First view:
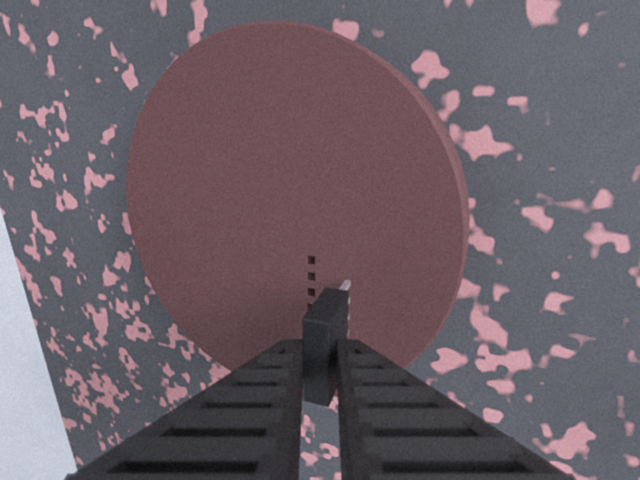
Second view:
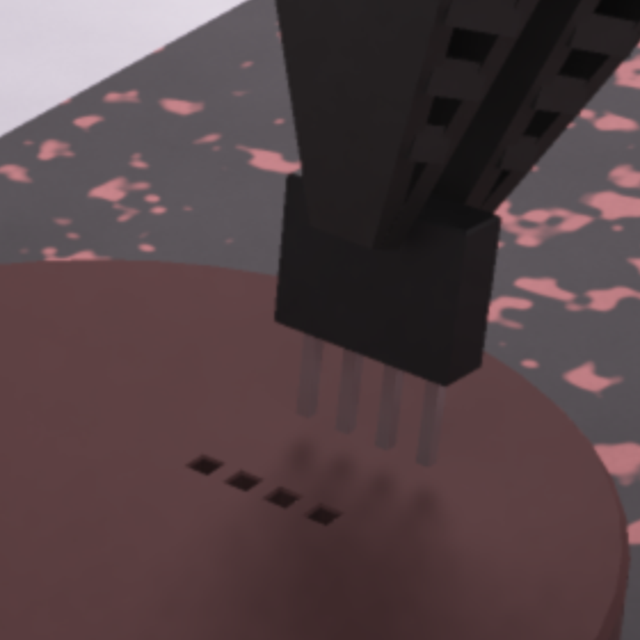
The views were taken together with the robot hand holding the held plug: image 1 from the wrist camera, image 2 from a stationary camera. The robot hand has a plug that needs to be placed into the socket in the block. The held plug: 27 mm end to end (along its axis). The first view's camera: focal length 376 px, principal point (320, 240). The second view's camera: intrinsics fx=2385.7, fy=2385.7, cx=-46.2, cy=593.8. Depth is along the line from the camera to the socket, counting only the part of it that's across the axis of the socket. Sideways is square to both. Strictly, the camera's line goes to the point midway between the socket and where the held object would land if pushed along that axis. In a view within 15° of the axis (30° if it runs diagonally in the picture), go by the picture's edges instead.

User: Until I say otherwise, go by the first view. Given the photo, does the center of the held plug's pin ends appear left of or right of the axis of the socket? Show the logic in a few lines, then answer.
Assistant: Tip at (347, 307), socket at (310, 284)
Gap along the axis ≈ 2.0 mm
Pushed straight in, it lands at (349, 304)
Its miss has a component of 41.7 px right
Scale that way ≈ 3.47 px/mm
Offset = 41.7 / 3.47 = 12.0 mm
Answer: right
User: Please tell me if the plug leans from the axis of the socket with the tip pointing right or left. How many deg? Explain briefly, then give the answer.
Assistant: Tip at (347, 307)
20 mm back along its center line: (325, 346)
If it were straight, that would be at (319, 344)
The difference has a component of 6.1 px right
At about 4.34 px/mm, that's 6.1 / 4.34 = 1.4 mm
Its rear end leans asin(1.4 / 20) = 4° that way, so its tip points left
Answer: left, 4°
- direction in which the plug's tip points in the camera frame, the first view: [0.32, -0.29, 0.90]
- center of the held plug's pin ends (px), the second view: (365, 437)
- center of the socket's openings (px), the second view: (263, 489)
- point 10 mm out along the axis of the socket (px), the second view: (264, 404)
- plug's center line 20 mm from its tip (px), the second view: (385, 260)
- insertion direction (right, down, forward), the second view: [0.06, 0.82, 0.57]
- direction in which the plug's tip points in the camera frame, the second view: [-0.01, 0.85, 0.53]
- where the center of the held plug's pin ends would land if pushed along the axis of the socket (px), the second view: (364, 453)
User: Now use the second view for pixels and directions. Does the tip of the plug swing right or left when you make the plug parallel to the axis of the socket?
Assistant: right
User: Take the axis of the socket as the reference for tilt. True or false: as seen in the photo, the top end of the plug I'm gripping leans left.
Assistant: False
